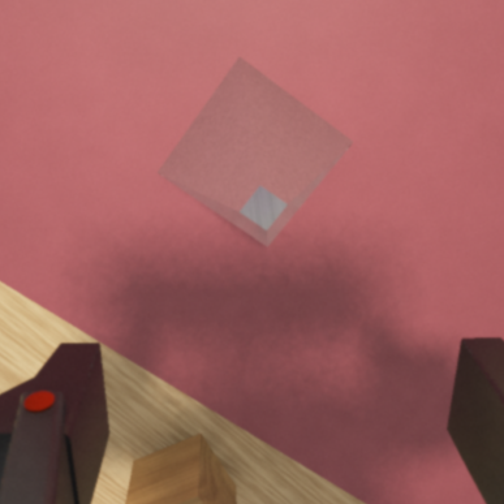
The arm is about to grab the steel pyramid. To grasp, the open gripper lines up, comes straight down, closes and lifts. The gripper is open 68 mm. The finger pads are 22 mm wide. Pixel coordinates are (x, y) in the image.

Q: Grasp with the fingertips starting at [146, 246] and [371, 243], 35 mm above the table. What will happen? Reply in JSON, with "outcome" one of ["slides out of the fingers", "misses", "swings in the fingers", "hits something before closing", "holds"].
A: {"outcome": "slides out of the fingers"}
